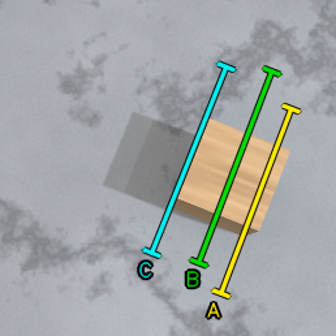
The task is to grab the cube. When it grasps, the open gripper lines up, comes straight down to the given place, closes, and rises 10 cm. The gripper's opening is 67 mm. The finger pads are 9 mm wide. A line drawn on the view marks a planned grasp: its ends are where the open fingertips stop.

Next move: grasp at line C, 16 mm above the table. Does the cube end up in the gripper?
Yes
